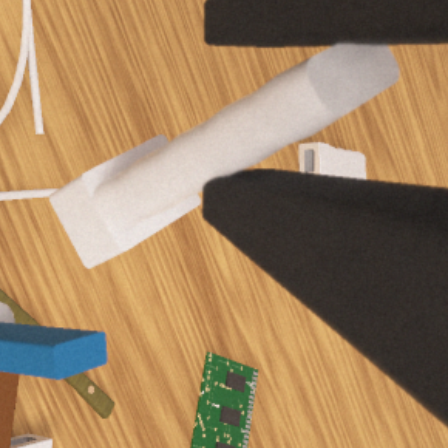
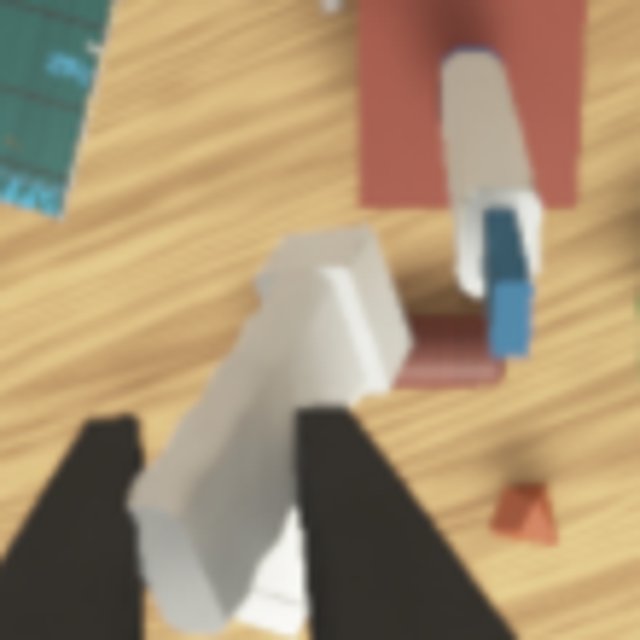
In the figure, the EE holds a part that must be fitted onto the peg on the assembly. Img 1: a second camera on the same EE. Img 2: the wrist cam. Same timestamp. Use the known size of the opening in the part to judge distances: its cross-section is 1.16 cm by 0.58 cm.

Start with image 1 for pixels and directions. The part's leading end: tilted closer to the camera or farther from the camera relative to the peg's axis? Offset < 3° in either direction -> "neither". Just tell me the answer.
farther
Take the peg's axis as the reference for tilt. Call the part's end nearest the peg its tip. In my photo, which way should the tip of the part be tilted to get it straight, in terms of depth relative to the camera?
Toward the camera
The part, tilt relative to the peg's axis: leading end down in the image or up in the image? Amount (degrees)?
down, 15°
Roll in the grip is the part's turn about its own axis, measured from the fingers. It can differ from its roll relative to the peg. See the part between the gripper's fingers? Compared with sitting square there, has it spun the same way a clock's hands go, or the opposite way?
It has spun the opposite way to a clock's hands, by 18°.
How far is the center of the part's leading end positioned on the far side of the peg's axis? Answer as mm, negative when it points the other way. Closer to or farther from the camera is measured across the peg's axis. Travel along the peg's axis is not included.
1.5
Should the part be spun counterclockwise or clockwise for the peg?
Clockwise
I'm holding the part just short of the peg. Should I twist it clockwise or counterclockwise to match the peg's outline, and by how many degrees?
Clockwise, 17 degrees.
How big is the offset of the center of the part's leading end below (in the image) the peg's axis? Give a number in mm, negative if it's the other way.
-21.6
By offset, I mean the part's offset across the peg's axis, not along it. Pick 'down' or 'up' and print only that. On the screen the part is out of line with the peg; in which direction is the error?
up
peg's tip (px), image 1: (81, 355)
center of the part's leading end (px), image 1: (108, 209)
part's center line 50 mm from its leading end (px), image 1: (343, 77)
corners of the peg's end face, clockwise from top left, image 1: (53, 345), (105, 330), (107, 363), (55, 381)
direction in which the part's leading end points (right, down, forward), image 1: [-0.59, 0.42, 0.69]
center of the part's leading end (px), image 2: (347, 290)
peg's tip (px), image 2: (512, 320)
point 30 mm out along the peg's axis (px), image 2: (532, 442)
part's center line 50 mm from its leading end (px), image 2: (181, 560)
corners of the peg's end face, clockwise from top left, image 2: (495, 282), (534, 282), (529, 358), (491, 358)
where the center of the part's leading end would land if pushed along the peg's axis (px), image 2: (348, 282)
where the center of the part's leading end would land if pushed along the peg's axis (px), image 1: (97, 209)
